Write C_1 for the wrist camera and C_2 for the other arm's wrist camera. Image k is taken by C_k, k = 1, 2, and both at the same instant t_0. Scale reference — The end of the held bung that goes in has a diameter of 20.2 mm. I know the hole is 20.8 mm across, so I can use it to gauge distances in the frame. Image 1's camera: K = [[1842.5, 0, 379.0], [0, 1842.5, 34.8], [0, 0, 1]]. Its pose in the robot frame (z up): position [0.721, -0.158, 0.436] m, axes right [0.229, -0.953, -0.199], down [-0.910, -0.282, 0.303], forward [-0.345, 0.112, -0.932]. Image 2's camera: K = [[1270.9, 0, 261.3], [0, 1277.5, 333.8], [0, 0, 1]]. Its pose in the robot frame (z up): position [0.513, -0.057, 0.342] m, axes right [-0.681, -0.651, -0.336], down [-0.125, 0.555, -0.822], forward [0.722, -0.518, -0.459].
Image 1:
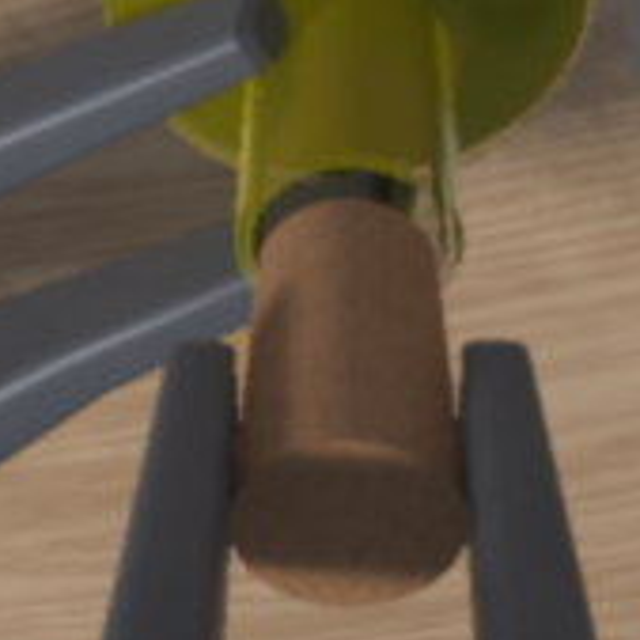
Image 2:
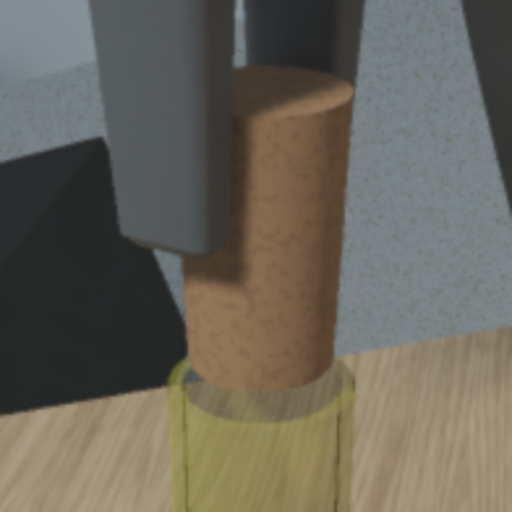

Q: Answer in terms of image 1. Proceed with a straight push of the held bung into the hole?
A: Yes. It's lined up and straight, so slide it straight in.
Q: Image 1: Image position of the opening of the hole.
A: (349, 245)
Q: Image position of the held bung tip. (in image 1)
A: (348, 269)
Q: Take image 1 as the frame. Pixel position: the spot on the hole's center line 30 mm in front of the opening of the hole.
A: (350, 455)
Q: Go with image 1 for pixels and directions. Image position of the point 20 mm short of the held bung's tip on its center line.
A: (348, 407)
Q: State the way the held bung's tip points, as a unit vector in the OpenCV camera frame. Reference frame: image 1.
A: [-0.02, -0.55, 0.83]
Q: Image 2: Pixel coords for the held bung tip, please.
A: (261, 356)
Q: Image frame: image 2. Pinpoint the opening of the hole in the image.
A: (261, 382)
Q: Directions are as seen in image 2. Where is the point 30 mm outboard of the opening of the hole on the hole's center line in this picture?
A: (261, 161)
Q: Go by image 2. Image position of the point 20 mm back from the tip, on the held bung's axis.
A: (261, 209)
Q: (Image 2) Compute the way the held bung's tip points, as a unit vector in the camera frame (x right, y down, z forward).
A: [0.00, 0.89, 0.45]
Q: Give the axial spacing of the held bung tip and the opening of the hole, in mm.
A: 3.9
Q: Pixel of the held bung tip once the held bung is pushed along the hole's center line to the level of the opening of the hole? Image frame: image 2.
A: (261, 382)
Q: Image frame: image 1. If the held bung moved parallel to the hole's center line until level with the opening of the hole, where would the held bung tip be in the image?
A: (348, 245)
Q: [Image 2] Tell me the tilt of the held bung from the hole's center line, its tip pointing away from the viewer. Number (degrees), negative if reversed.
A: 0.0
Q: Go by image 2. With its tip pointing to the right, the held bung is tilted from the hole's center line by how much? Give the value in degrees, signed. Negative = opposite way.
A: 0.0
